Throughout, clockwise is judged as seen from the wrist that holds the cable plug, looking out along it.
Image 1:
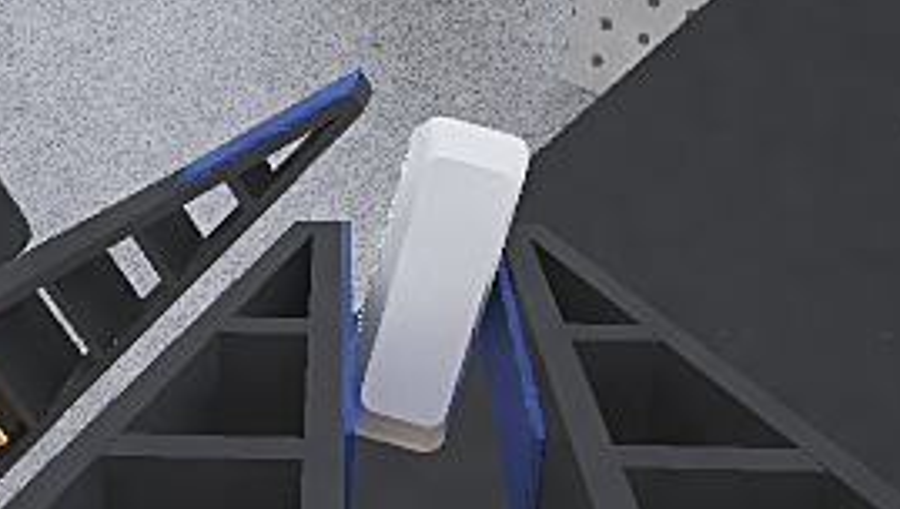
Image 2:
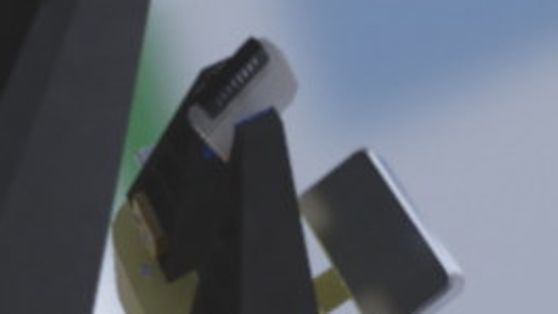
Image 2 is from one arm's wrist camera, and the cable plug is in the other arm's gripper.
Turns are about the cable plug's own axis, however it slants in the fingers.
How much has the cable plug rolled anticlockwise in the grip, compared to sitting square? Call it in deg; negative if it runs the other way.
-14
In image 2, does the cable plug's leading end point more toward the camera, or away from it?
Toward
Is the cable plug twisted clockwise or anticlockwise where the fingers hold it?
Clockwise
